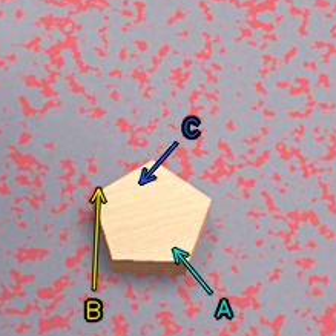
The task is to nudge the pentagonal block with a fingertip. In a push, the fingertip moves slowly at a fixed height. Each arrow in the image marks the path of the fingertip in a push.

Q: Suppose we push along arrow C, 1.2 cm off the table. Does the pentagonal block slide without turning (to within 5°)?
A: No.
